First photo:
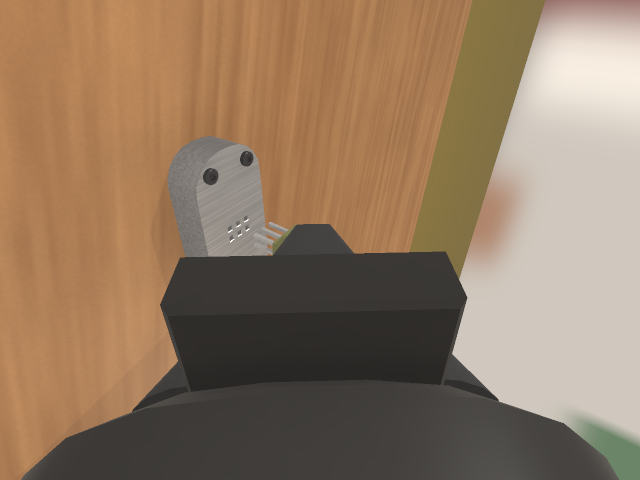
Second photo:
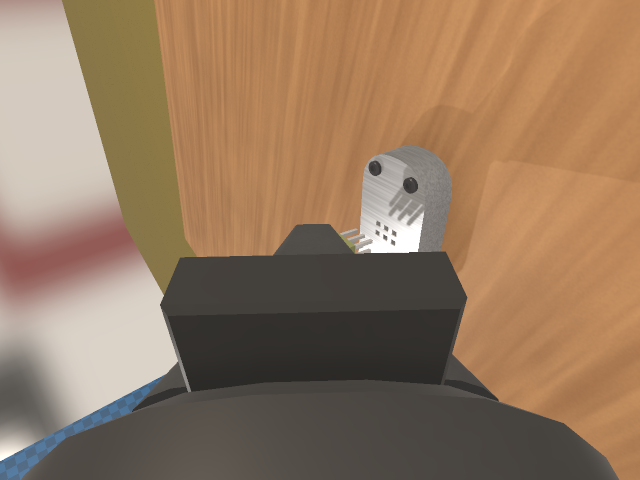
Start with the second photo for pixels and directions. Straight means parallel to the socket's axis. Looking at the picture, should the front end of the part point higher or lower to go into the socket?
higher

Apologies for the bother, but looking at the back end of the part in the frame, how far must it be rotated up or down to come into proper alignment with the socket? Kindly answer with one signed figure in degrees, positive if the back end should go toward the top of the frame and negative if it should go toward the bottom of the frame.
-5°

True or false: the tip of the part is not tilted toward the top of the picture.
True

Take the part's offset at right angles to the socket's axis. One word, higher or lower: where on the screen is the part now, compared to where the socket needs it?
higher

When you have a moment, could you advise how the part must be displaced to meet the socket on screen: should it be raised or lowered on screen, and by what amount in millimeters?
Lowered, 1.0 mm

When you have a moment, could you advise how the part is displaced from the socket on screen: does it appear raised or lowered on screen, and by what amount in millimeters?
Raised, 1.0 mm

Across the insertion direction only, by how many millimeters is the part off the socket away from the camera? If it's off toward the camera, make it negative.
+1.2 mm
